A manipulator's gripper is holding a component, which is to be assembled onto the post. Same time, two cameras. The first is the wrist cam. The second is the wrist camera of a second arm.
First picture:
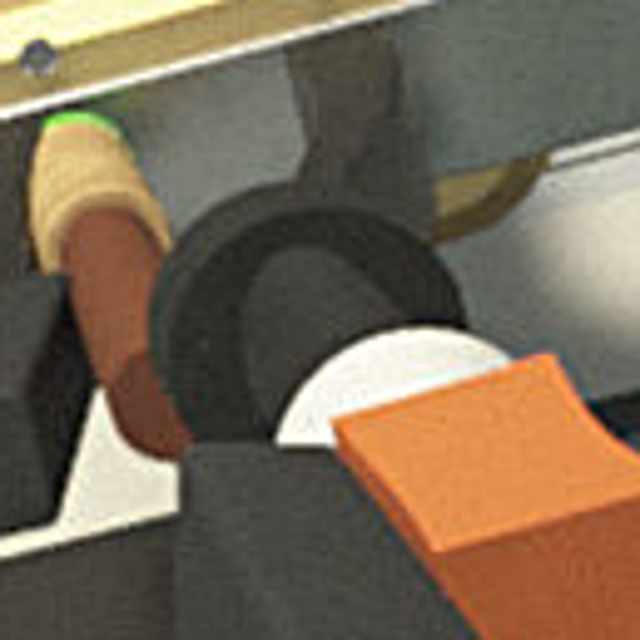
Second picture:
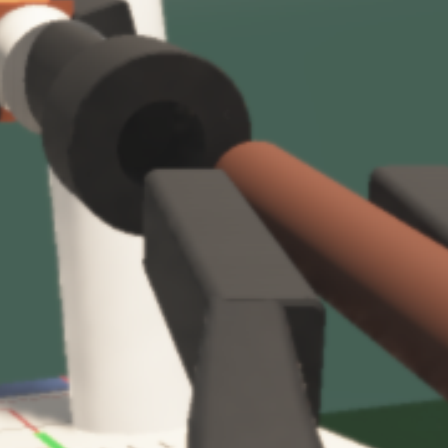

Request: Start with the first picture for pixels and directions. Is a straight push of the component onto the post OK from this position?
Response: Not yet. Shift the component 8.3 mm left and 7.2 mm down in the image. Then guide it straight on.
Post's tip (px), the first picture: (173, 402)
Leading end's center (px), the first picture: (288, 320)
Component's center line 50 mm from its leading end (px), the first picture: (436, 493)
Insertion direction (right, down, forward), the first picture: [0.03, -0.25, 0.97]
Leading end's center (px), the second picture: (161, 146)
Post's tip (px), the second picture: (252, 184)
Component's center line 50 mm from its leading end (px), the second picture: (50, 72)
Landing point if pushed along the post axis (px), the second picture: (168, 151)
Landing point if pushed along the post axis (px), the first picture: (284, 313)

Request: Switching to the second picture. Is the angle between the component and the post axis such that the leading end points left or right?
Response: Right
